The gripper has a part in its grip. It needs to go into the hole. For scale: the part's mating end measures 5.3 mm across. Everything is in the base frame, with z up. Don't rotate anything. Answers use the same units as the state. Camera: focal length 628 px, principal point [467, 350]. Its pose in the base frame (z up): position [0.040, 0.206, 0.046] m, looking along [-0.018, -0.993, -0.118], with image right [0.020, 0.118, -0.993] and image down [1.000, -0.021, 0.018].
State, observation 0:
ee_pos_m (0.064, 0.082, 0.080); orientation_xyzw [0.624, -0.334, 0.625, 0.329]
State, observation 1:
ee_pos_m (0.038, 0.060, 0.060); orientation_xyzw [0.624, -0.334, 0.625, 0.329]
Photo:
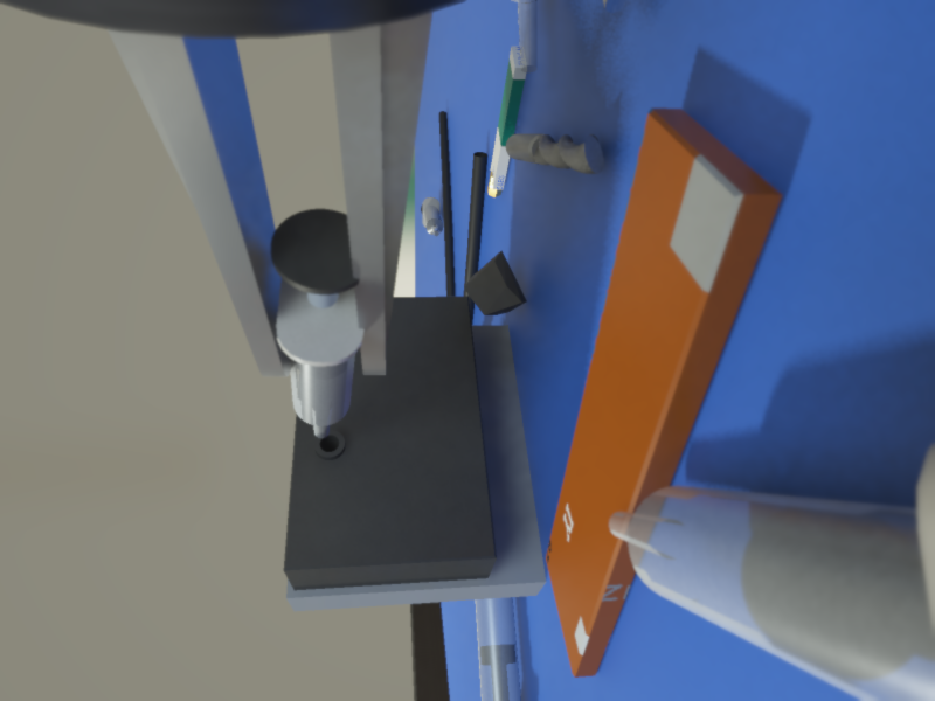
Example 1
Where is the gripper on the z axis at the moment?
0.060 m
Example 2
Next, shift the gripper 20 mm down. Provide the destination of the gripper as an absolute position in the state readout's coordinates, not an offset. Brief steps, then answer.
Now at (0.038, 0.060, 0.060)
Move by (0.000, 0.000, -0.020)
x: 0.038 + 0.000 = 0.038
y: 0.060 + 0.000 = 0.060
z: 0.060 - 0.020 = 0.040
So: (0.038, 0.060, 0.040)
